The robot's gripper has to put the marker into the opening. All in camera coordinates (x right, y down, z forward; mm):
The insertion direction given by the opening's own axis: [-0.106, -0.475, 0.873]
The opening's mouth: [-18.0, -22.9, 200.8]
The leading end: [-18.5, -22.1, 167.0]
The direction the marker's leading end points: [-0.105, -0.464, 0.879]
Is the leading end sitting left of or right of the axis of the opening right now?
Left
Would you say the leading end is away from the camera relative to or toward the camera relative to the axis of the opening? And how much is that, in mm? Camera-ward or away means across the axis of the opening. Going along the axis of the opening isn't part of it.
15 mm toward
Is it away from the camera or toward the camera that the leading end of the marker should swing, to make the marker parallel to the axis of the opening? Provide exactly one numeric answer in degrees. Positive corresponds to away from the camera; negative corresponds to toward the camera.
-1
